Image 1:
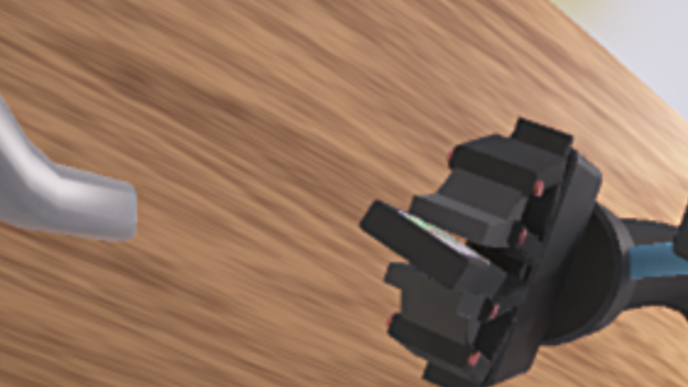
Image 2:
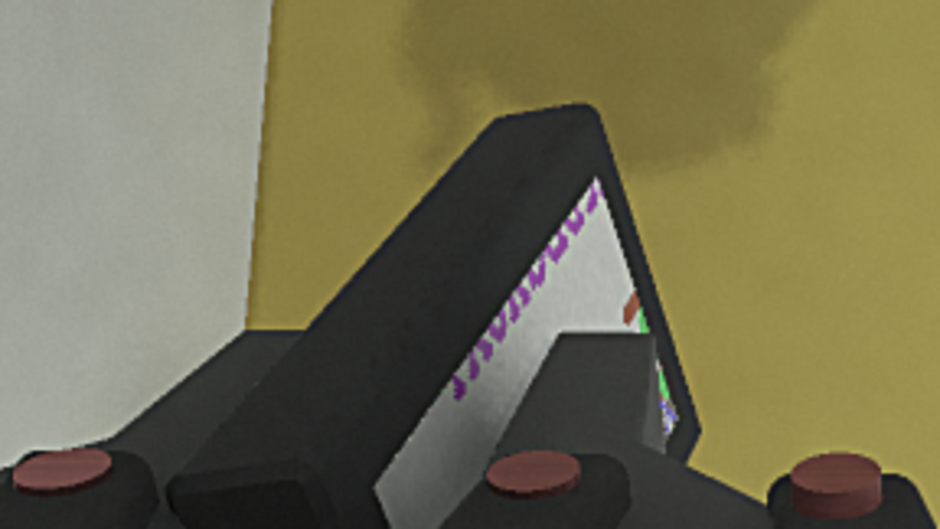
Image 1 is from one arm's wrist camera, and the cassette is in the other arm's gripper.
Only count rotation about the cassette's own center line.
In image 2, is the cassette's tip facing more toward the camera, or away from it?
Away
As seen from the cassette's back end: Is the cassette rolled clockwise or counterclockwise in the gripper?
Counterclockwise
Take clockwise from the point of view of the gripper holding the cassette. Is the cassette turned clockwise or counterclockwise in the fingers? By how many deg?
12° counterclockwise
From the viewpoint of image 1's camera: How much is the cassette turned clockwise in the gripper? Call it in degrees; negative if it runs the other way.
12
